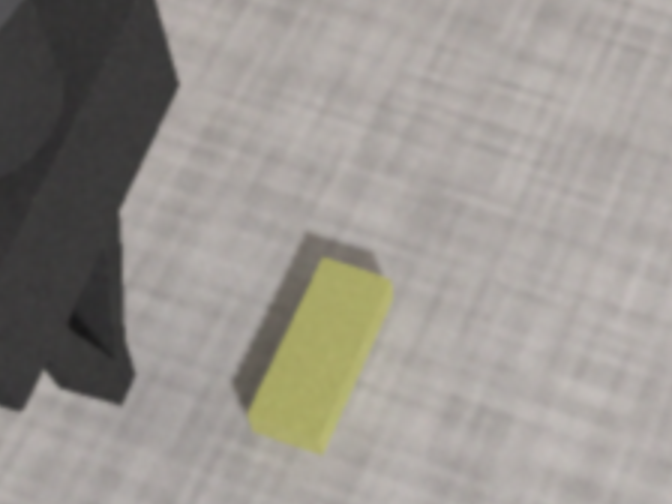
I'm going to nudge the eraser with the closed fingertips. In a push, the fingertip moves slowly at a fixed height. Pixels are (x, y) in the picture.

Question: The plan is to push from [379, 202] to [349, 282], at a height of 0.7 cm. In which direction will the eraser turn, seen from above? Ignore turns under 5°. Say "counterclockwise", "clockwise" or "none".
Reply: none
